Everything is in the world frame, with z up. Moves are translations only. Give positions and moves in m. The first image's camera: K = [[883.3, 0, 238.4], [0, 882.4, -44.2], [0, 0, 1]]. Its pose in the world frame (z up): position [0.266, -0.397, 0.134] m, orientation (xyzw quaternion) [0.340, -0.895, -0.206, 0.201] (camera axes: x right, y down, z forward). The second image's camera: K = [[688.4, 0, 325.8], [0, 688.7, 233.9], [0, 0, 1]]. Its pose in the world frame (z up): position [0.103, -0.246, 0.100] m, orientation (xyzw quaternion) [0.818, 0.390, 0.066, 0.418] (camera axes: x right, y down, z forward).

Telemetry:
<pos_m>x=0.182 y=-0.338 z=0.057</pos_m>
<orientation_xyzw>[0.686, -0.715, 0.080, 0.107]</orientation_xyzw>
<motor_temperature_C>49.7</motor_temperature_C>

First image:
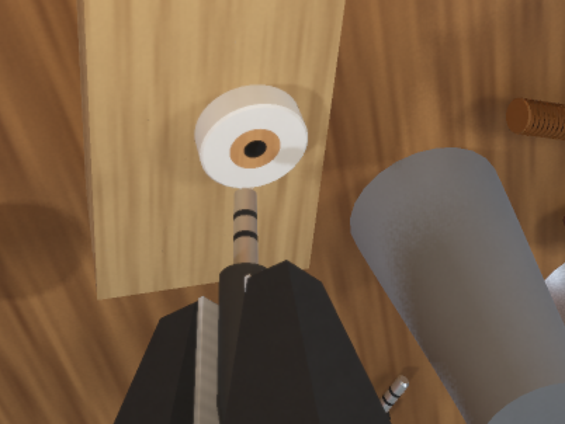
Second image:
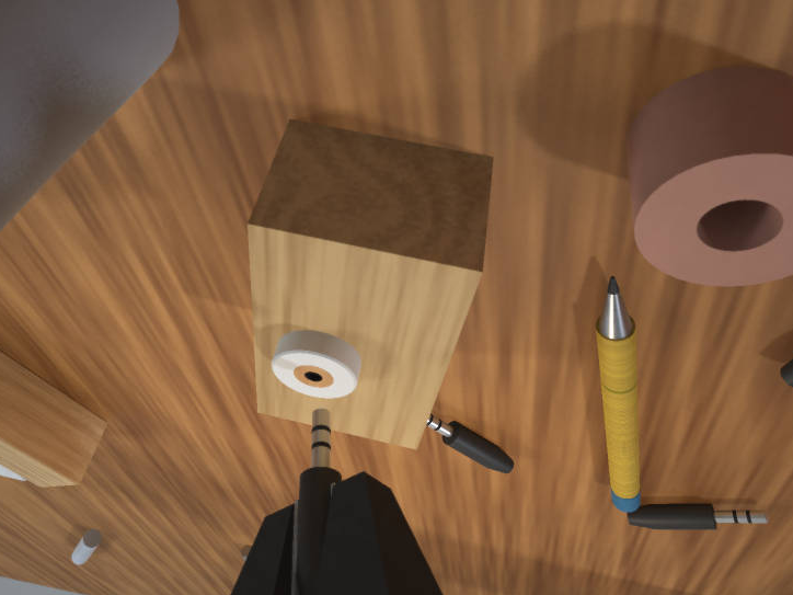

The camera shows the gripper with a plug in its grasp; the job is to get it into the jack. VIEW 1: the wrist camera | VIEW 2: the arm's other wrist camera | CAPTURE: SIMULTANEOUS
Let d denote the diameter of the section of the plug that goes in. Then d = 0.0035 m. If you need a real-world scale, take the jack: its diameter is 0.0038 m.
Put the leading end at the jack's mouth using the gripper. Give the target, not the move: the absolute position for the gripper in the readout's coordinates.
x=0.180 y=-0.341 z=0.049
